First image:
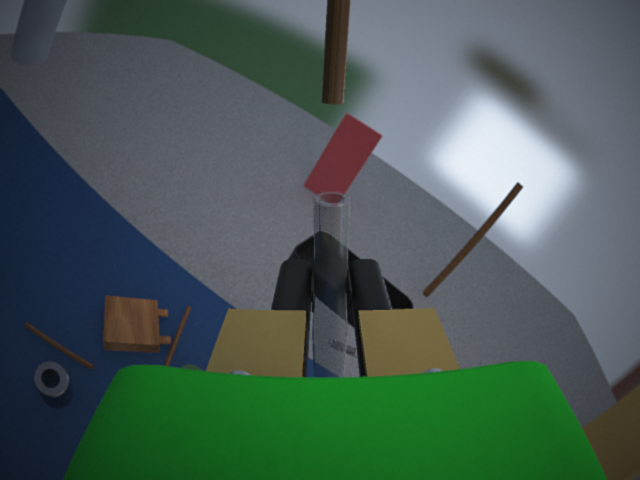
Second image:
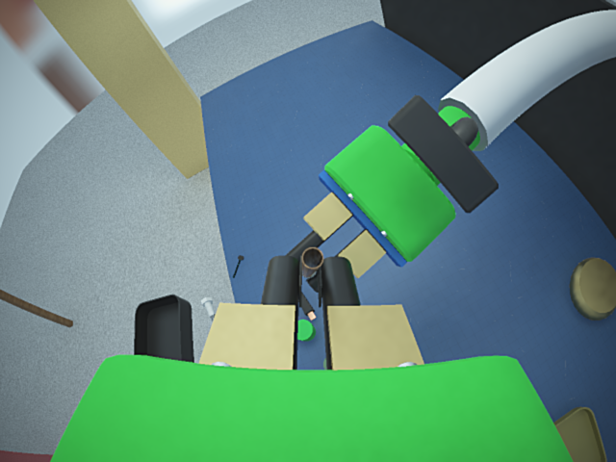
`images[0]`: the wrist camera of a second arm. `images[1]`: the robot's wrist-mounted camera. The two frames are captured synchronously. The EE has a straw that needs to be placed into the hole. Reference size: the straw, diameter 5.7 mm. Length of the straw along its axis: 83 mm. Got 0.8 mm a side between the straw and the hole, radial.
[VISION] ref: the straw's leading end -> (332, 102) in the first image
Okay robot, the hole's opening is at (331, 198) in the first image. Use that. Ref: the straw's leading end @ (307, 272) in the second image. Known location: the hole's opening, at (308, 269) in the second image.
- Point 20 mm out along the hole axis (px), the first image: (332, 130)
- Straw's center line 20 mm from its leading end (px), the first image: (337, 27)
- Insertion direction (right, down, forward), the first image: [0.00, 0.87, 0.50]
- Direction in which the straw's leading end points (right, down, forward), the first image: [-0.05, 0.82, 0.57]
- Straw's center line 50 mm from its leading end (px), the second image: (309, 266)
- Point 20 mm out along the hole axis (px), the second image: (307, 271)
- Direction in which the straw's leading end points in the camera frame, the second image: [-0.03, 0.18, 0.98]
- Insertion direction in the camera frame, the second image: [0.00, 0.09, 1.00]
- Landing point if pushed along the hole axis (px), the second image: (308, 269)
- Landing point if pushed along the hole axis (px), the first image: (331, 198)

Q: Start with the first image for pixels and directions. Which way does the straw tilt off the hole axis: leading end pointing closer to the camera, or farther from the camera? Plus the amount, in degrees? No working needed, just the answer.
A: Farther, 5 degrees

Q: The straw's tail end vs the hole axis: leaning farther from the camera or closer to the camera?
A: Closer

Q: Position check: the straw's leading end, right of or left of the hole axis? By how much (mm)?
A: Left, 0.1 mm

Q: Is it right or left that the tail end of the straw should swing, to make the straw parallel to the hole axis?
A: Left

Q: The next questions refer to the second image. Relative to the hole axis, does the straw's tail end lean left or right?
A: Right

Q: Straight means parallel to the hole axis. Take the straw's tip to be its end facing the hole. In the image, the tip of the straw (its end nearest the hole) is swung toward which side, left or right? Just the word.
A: left
